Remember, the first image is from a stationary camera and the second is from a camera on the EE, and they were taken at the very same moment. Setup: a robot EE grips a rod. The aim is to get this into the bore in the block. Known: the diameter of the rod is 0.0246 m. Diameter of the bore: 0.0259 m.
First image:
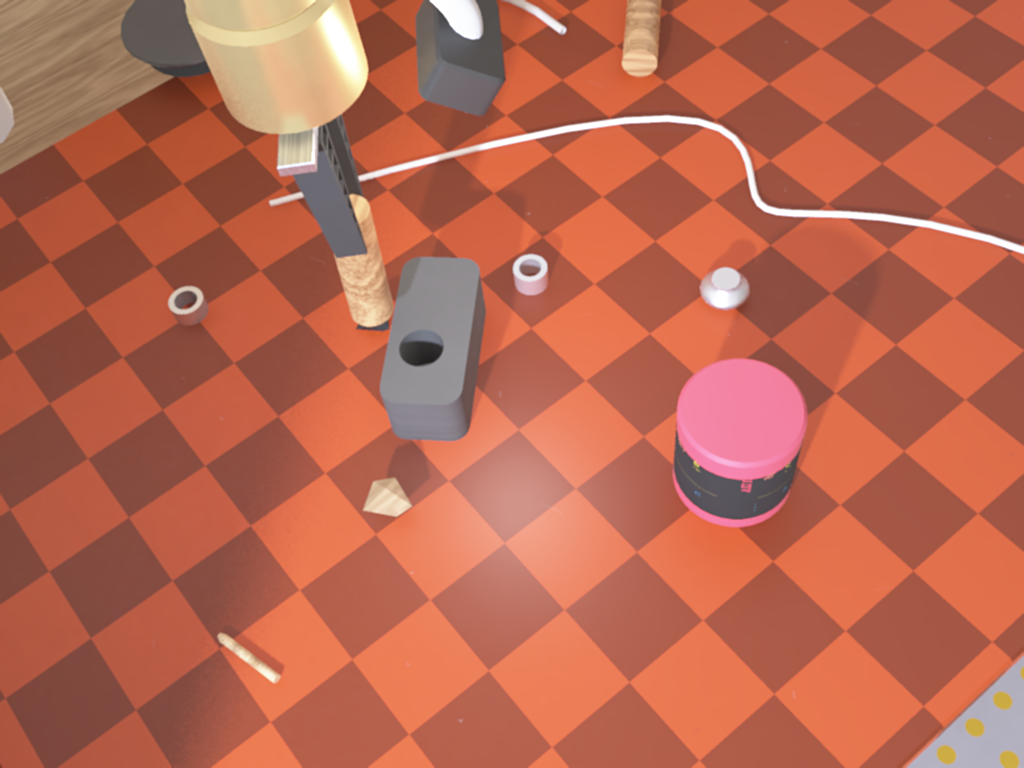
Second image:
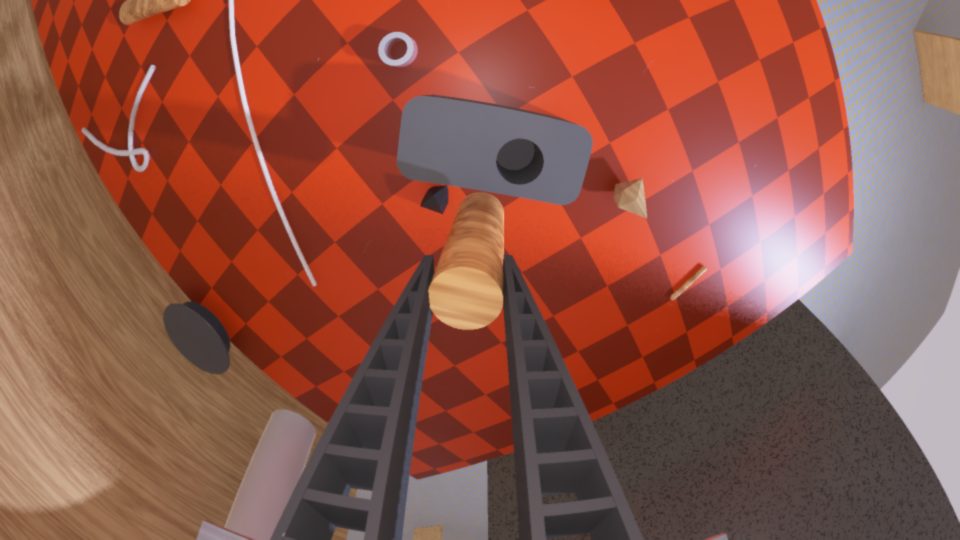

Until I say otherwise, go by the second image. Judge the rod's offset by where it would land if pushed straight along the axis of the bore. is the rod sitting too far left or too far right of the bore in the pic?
too far left
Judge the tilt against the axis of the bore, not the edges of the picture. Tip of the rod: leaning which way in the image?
Right
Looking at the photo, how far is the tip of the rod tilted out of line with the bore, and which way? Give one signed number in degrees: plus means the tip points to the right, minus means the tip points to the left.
4°
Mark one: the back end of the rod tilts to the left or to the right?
left
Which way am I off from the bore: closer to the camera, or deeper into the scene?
Deeper into the scene.
